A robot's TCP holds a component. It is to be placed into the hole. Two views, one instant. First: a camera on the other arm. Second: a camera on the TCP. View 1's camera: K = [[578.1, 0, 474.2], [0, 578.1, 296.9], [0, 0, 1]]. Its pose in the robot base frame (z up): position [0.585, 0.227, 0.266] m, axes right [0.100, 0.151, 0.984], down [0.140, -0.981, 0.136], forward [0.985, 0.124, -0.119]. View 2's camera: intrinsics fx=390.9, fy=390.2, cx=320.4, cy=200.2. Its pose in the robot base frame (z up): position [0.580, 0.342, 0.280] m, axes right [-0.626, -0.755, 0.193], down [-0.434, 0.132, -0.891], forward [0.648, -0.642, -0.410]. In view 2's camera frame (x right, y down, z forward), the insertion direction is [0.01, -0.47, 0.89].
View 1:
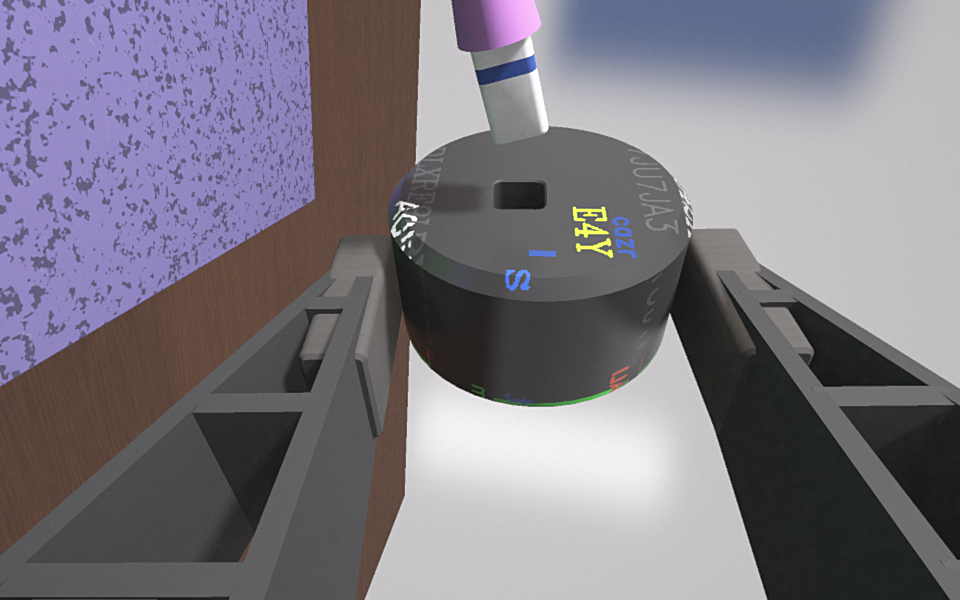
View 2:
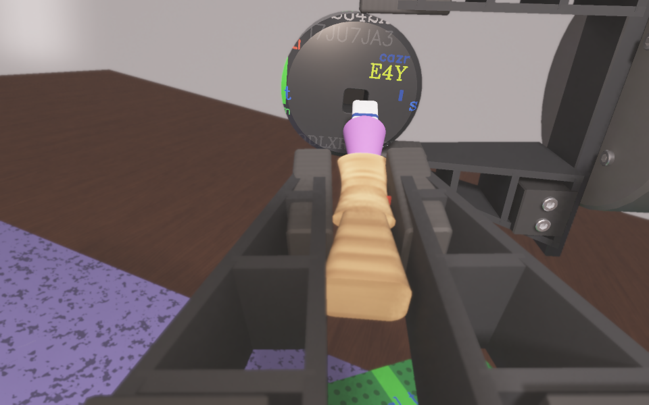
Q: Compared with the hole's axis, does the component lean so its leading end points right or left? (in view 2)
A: Right

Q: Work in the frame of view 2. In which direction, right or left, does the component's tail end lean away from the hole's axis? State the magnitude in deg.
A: 4.5° left

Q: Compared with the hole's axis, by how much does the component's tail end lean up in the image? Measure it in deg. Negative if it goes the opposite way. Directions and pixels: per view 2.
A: -13.1

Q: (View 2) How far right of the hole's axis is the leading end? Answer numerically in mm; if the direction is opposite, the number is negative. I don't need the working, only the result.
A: 1.8

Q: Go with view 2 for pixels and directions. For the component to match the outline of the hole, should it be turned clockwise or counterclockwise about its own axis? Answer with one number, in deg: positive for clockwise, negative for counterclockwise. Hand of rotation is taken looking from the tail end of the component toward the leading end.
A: 4.0
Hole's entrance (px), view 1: (518,193)
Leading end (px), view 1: (520,129)
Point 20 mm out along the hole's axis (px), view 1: (521,48)
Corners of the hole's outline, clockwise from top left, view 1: (494,180), (544,180), (545,208), (491,208)
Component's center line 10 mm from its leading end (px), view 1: (501,48)
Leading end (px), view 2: (364,111)
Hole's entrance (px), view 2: (355,101)
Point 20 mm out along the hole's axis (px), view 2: (360,120)
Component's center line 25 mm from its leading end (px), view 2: (364,162)
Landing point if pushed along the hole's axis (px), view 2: (361,102)
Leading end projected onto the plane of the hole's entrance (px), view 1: (518,200)

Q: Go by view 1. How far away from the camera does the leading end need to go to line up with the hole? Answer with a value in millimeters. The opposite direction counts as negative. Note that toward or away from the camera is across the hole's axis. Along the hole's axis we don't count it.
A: 1.8
